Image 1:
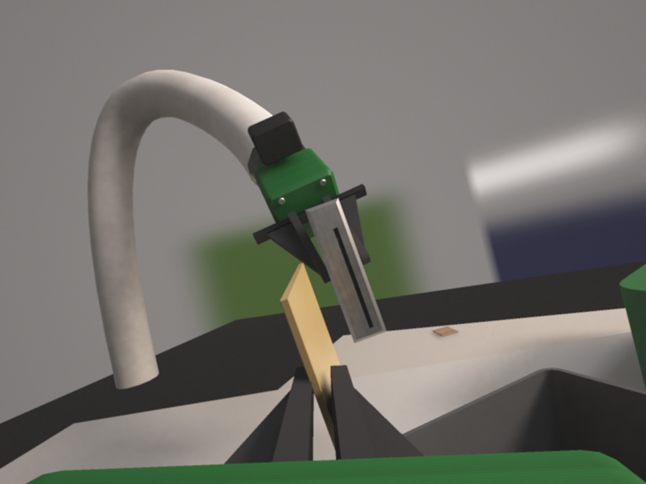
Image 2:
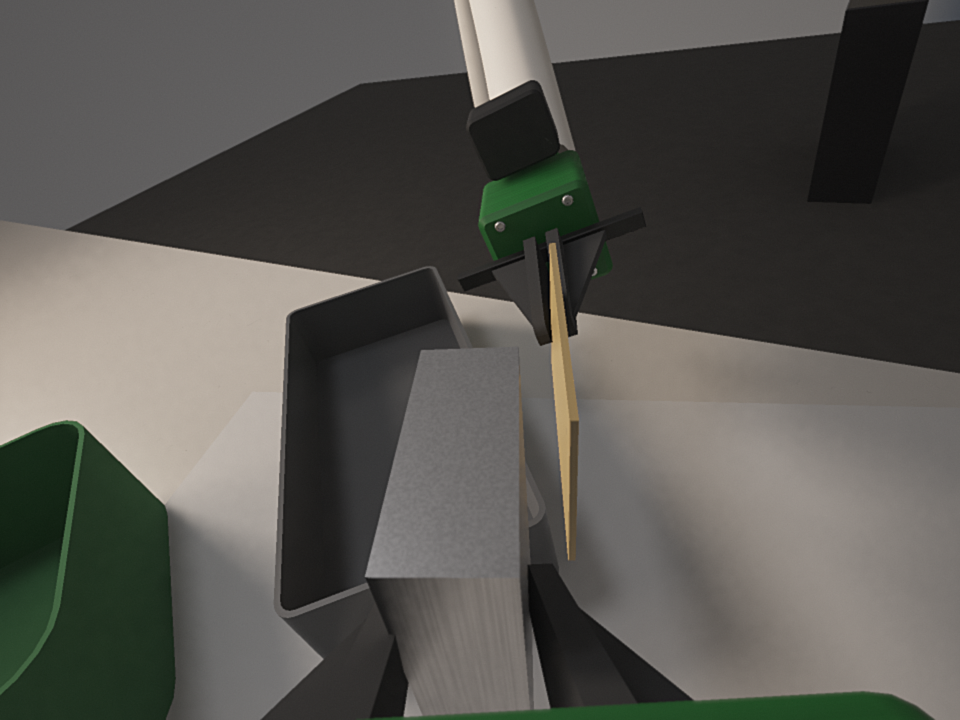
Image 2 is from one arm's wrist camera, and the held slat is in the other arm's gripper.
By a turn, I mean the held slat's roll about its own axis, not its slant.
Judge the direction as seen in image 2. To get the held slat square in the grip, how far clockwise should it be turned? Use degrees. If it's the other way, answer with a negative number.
-18.1
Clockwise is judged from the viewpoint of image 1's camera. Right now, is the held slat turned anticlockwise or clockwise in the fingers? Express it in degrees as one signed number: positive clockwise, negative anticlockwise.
-18.1
